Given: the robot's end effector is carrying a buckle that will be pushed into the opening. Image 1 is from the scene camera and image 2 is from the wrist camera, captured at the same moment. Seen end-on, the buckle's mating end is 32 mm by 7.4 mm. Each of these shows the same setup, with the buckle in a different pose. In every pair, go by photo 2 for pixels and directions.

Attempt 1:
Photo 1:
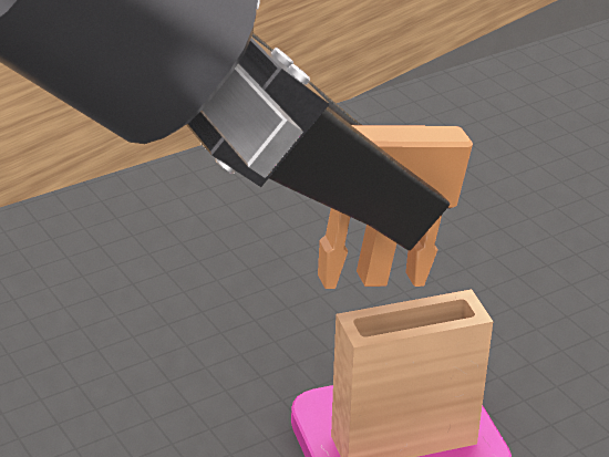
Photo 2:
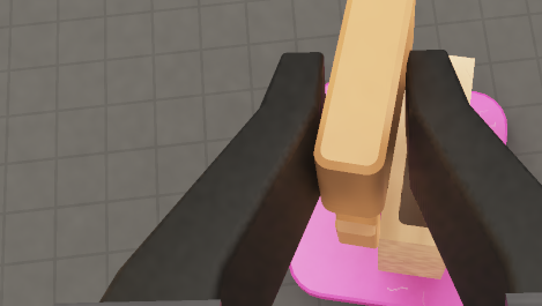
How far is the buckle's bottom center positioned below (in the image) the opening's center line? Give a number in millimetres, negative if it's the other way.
+8

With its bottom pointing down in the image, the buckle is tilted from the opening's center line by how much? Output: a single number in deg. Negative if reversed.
+9

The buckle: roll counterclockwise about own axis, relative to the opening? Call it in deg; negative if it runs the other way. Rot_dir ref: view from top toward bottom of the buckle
-2

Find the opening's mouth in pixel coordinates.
[428, 145]

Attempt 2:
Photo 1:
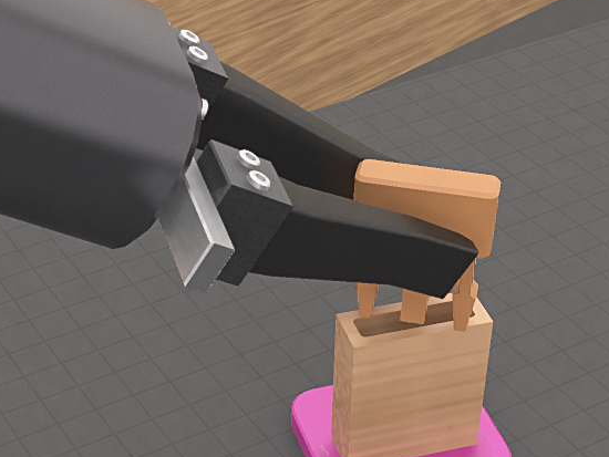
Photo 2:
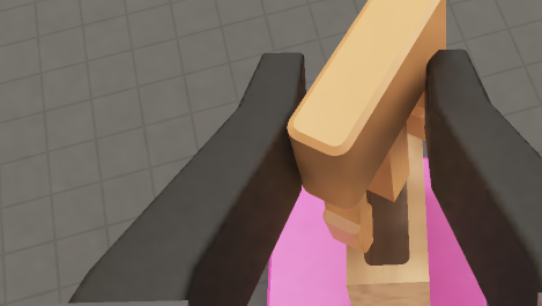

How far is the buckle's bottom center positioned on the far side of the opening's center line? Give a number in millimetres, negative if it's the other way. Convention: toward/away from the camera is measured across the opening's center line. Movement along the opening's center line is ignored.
0

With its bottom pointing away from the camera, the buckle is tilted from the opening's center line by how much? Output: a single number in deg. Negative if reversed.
-1

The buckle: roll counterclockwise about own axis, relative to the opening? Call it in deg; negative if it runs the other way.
-29

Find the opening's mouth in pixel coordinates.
[385, 182]

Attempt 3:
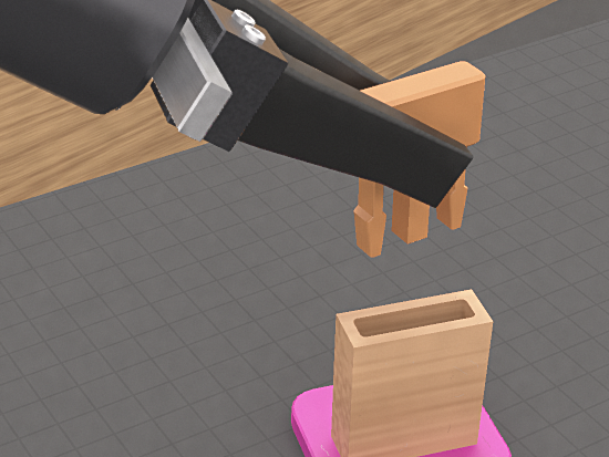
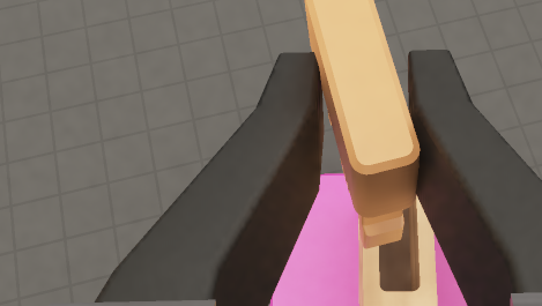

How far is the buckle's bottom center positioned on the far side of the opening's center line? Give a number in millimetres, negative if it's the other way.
-1

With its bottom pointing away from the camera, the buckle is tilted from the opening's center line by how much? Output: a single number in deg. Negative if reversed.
0

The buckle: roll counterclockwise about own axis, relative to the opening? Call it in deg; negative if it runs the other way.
+14

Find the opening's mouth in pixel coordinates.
[397, 213]
